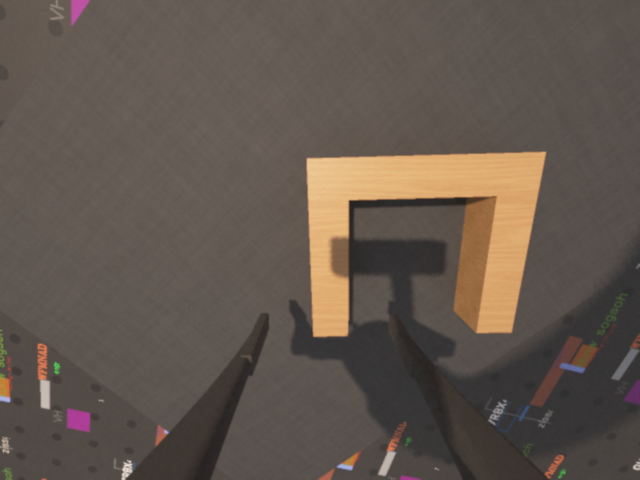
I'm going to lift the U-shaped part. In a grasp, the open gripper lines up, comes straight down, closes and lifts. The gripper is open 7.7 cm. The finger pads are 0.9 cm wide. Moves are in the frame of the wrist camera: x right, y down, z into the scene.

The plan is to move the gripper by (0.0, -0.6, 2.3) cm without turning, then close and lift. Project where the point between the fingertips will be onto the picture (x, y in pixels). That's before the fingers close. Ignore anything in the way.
(328, 302)

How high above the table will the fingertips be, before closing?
2.9 cm

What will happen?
It's held firmly, and lifts cleanly.
